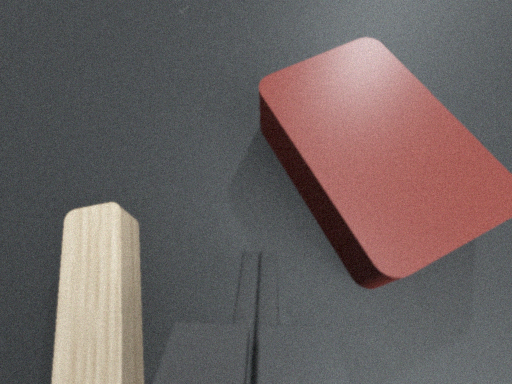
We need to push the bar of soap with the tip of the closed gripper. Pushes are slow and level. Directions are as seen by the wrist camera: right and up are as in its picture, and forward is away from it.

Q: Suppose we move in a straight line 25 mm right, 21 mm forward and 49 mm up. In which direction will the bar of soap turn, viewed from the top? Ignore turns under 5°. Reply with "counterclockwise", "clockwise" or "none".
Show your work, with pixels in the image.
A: The push goes from (260, 277) to (323, 136).
In the image, it goes mostly up.
The center of mass is at (367, 153).
The push's line passes left of the center of mass.
Pushing up, left of the center of mass, turns it clockwise.
Answer: clockwise

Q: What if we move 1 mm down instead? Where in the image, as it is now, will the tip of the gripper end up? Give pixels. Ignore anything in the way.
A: (260, 279)
